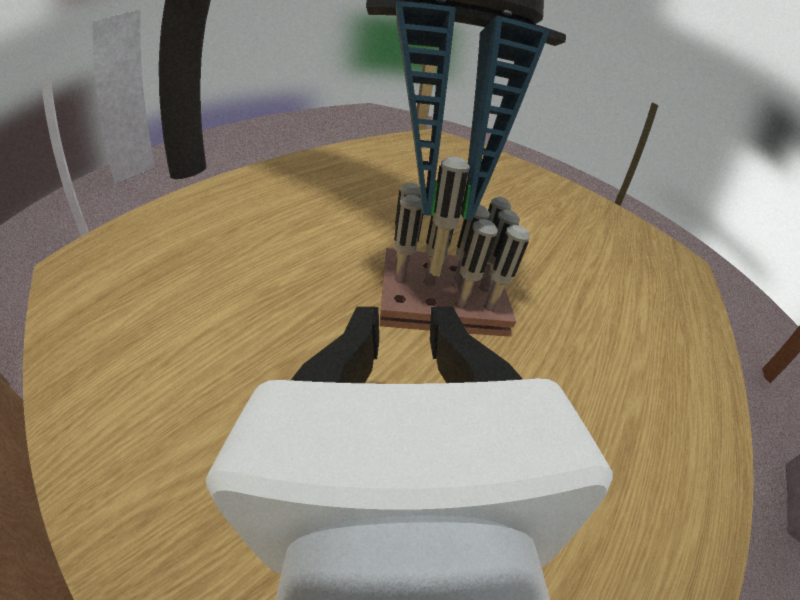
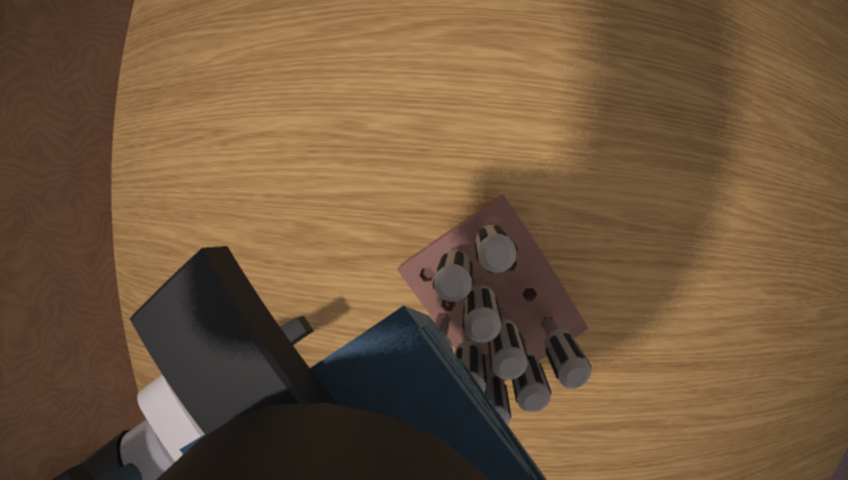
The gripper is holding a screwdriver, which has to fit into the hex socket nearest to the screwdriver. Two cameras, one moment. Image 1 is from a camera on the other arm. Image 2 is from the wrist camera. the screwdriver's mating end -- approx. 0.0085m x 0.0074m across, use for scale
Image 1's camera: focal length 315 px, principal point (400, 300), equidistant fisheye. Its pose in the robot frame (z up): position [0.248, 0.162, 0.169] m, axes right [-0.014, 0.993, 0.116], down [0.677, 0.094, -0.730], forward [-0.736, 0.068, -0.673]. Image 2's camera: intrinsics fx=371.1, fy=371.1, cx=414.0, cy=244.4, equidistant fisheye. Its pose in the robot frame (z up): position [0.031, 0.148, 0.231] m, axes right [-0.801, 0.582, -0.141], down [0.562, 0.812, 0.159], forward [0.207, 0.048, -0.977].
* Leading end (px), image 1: (436, 273)
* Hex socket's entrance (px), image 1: (431, 301)
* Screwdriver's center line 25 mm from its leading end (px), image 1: (441, 241)
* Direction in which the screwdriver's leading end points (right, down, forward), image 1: [-0.08, 0.73, 0.68]
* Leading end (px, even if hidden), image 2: (442, 319)
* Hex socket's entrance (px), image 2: (448, 304)
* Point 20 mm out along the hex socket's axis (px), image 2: (446, 316)
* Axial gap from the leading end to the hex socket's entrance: 27 mm
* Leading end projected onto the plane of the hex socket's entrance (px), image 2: (445, 303)
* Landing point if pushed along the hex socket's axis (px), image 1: (429, 302)
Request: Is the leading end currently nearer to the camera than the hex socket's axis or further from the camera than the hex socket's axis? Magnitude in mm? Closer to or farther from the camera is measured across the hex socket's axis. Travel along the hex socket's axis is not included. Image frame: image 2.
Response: 0 mm
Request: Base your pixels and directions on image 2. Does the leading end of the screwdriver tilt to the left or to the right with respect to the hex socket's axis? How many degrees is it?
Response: Right, 2°
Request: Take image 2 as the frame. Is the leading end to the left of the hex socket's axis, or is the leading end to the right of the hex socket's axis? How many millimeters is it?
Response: Left, 2 mm
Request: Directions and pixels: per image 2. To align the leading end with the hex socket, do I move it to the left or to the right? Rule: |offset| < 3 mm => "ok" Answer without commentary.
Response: ok
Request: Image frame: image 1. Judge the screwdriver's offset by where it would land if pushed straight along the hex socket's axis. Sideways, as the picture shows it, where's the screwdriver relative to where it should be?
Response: Too far left
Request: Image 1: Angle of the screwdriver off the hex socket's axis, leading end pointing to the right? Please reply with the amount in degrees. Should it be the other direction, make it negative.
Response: +2
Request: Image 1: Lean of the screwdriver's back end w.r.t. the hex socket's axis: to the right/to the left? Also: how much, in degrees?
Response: Left, 2°
